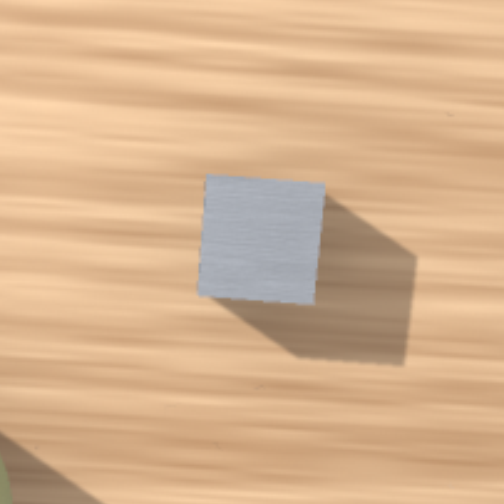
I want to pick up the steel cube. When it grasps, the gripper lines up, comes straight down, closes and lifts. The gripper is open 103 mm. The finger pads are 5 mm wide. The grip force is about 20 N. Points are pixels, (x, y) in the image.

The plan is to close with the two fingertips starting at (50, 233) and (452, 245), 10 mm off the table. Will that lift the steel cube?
Yes
